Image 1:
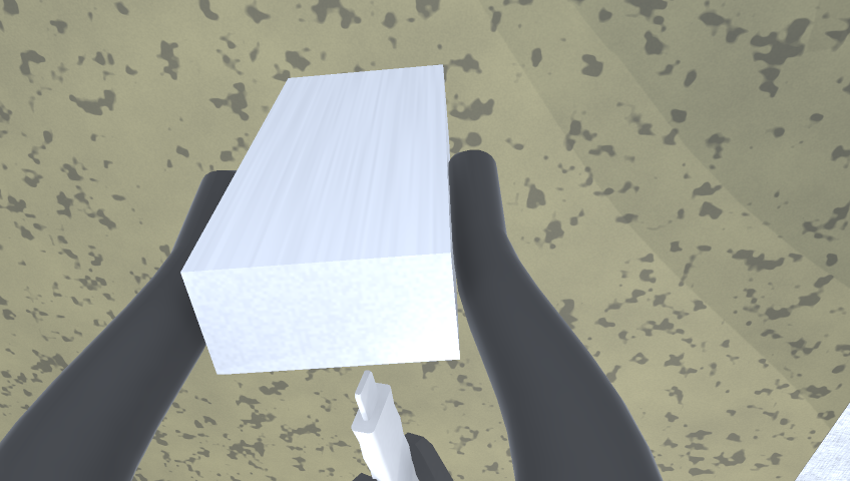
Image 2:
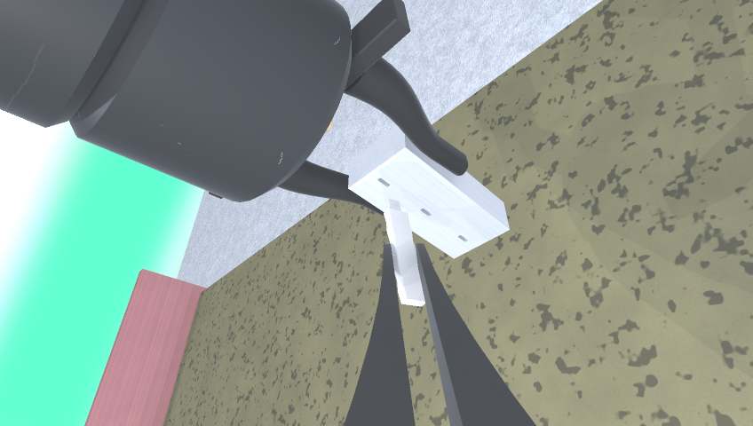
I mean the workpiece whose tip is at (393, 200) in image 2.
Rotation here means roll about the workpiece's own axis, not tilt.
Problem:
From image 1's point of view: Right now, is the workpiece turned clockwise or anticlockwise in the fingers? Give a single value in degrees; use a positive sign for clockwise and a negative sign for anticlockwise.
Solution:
-28
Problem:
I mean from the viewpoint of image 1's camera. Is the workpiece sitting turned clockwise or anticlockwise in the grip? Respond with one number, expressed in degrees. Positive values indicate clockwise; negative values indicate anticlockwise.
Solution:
-28
